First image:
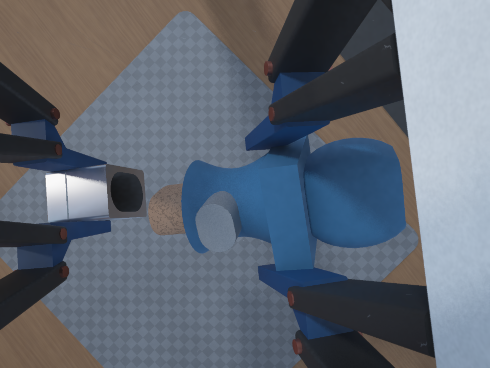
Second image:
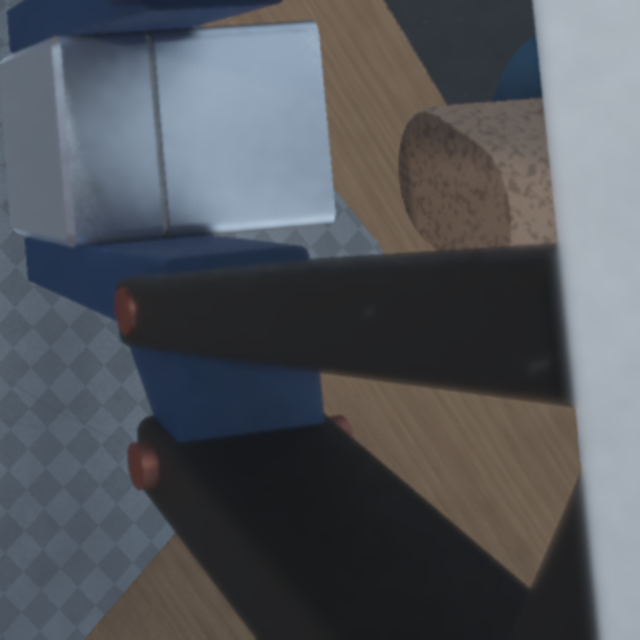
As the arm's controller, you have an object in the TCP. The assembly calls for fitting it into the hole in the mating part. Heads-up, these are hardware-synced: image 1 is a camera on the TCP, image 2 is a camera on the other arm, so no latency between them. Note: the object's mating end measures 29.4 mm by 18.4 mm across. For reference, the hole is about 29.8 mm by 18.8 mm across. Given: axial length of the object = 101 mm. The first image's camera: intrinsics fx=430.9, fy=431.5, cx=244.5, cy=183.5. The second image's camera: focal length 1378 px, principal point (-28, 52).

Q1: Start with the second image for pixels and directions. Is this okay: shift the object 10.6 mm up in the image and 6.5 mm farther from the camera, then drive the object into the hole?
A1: Not yet. Roll the object 22 deg clockwise, as seen from its rear end. Then make that move, and push it straight in.
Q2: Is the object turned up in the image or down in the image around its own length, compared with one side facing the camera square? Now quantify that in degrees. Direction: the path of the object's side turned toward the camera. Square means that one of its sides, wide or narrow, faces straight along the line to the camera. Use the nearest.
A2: Down, 26 deg
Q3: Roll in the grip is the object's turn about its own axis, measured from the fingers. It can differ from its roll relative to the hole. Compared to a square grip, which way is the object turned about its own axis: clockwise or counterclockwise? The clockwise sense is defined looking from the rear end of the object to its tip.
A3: Counterclockwise
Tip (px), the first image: (162, 209)
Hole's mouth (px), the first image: (127, 192)
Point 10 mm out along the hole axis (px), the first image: (146, 190)
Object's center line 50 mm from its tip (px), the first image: (270, 198)
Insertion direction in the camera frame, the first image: [-0.96, 0.11, 0.25]
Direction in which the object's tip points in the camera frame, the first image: [-0.96, 0.11, 0.25]
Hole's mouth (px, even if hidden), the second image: (270, 125)
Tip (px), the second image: (450, 194)
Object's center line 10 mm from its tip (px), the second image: (522, 187)
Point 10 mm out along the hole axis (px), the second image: (342, 120)
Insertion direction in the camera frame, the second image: [-0.98, 0.06, -0.17]
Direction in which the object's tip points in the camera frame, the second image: [-0.98, 0.06, -0.17]
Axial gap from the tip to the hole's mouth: 20.5 mm
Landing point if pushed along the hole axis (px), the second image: (298, 207)
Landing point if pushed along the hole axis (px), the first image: (121, 214)
